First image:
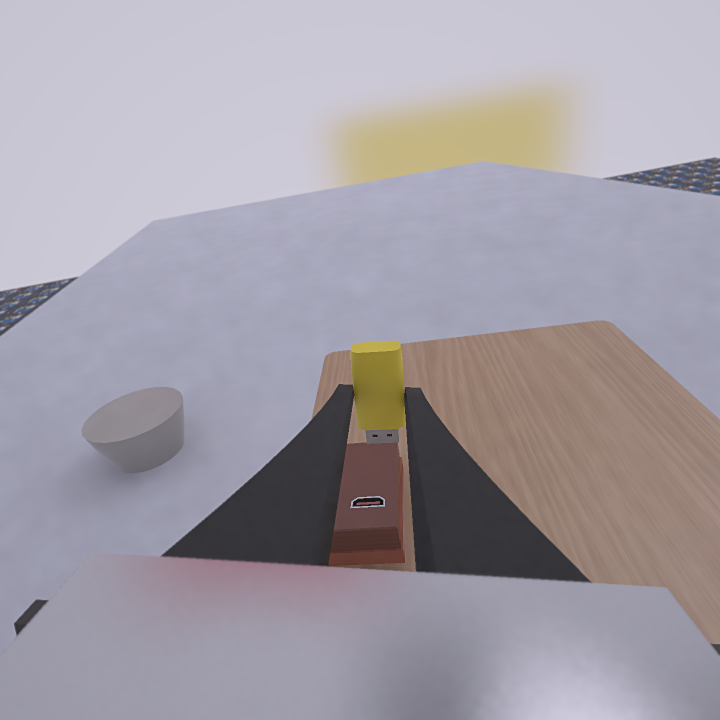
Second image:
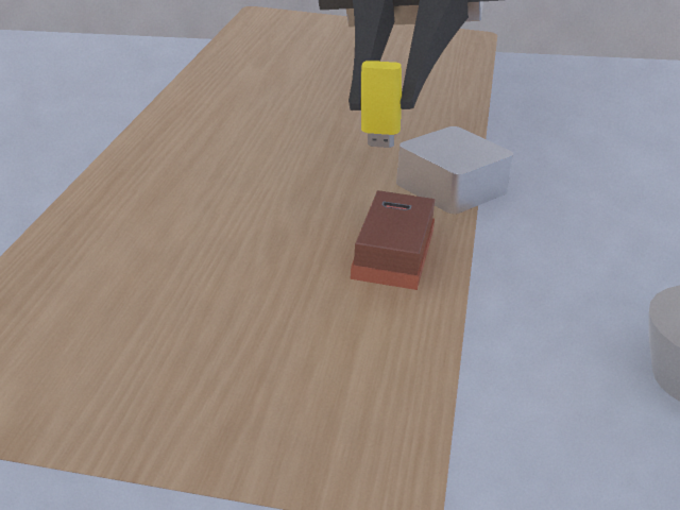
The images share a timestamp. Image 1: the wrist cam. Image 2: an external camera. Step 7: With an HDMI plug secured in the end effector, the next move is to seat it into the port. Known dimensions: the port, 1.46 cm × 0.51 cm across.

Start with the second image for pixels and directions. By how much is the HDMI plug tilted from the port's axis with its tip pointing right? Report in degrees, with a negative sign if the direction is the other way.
3.7

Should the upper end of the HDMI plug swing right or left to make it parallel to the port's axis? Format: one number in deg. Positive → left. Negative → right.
-3.7

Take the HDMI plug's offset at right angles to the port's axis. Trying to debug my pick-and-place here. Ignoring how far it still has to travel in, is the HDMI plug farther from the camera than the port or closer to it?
Farther
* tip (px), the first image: (382, 440)
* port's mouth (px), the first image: (368, 501)
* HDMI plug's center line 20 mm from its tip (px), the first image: (379, 401)
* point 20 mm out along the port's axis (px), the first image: (361, 469)
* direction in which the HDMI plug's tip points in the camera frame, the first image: [0.09, 0.90, 0.43]
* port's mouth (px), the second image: (396, 206)
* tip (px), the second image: (380, 145)
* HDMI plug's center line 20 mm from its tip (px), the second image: (381, 110)
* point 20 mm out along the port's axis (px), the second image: (399, 173)
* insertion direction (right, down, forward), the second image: [-0.05, 0.85, 0.53]
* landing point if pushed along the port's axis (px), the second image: (375, 203)
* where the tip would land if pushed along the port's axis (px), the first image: (392, 499)

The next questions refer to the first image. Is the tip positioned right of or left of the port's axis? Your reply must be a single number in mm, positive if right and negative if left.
11.4

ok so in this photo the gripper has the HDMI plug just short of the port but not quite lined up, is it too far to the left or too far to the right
too far to the right
